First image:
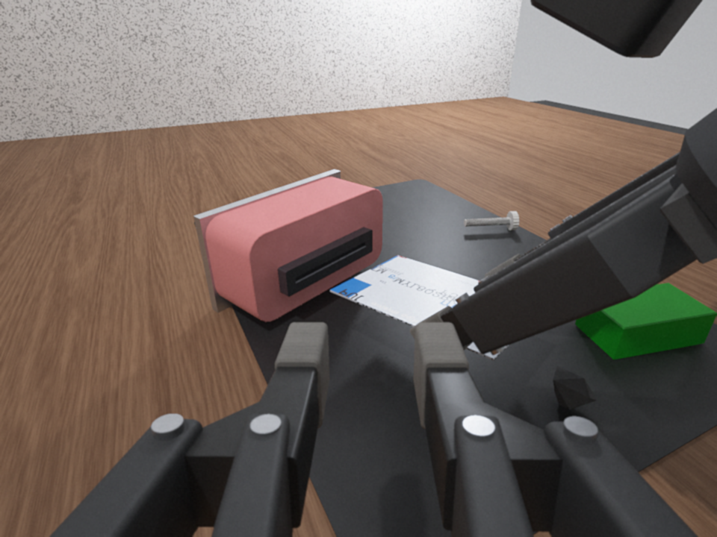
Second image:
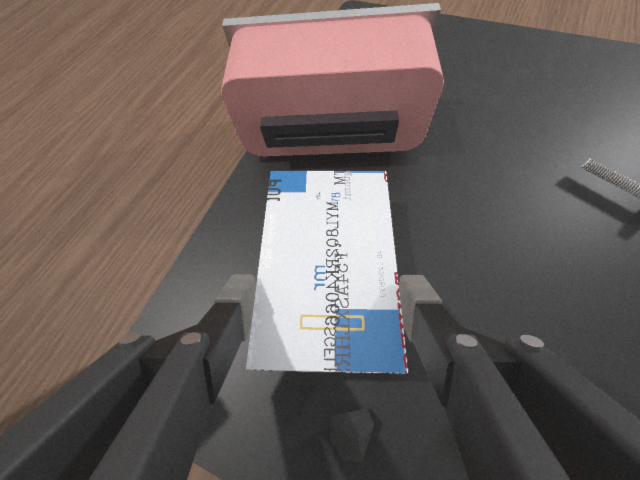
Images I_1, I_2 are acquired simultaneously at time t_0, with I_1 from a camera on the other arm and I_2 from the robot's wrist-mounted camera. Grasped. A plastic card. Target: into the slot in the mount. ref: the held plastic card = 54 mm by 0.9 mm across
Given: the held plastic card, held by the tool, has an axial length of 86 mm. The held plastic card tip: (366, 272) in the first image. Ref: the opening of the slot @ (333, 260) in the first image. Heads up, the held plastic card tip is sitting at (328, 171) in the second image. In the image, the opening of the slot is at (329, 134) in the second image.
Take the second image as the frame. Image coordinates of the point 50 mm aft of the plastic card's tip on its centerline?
(327, 270)

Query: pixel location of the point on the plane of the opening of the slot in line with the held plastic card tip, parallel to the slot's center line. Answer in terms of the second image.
(328, 131)

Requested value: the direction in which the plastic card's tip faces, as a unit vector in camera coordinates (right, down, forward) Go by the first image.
[-0.75, -0.27, 0.61]

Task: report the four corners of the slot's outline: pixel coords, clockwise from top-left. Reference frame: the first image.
(296, 278), (365, 242), (365, 245), (296, 282)

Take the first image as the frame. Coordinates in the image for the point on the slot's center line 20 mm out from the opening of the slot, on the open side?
(360, 272)

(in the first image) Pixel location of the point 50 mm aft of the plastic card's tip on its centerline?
(448, 301)

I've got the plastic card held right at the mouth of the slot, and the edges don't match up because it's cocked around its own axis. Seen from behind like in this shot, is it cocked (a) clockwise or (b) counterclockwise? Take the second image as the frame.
a

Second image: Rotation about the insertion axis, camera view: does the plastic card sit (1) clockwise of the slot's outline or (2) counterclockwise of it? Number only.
1

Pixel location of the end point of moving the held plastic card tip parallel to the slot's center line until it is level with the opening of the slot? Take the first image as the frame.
(332, 258)

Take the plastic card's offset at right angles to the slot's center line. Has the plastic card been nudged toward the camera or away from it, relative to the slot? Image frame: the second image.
Toward it

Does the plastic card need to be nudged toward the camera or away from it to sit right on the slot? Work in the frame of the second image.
Away from it

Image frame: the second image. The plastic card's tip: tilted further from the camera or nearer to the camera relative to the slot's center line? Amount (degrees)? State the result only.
Further, 3.0°

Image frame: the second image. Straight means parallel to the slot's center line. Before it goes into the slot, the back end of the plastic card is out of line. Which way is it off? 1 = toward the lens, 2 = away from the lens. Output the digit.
1

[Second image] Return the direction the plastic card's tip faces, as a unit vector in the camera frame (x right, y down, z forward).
[0.02, -0.89, 0.46]

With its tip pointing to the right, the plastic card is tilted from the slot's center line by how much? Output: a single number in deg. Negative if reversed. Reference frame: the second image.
+0.4
